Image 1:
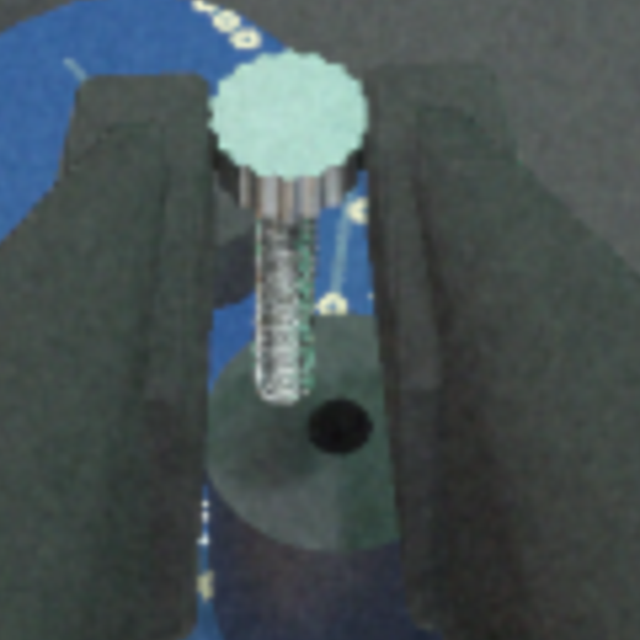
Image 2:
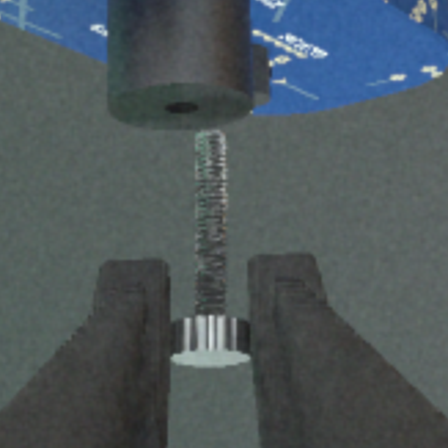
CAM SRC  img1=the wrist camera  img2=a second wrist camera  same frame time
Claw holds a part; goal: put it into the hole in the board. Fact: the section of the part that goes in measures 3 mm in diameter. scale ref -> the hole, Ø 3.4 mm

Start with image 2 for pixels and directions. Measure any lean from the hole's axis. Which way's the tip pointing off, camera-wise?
Away from the camera.

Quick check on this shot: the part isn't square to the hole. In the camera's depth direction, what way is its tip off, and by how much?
Away from the camera, 3°

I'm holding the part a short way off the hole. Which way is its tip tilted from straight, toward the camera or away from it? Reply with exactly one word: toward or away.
away

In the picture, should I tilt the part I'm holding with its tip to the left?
Yes

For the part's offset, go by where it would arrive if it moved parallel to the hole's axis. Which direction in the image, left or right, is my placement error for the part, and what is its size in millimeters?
Right, 2.8 mm

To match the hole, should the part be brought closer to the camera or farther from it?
Closer

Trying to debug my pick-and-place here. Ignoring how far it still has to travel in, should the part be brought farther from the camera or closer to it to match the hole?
Closer

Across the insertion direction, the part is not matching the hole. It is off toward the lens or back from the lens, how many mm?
Back from the lens, 1.3 mm.
